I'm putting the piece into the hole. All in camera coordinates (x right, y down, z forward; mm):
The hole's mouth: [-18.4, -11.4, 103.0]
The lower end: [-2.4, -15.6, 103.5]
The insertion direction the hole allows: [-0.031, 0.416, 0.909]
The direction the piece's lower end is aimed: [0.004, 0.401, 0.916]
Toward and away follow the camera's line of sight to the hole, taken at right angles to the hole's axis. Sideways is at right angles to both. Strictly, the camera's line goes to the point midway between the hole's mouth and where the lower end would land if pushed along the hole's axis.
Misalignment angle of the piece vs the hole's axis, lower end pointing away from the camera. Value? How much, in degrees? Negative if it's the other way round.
0.7
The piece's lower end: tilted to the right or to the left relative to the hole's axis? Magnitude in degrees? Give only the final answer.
Right, 2.1°
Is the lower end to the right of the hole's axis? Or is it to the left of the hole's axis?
Right
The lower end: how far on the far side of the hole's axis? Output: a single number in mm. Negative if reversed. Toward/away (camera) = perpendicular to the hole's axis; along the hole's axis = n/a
2
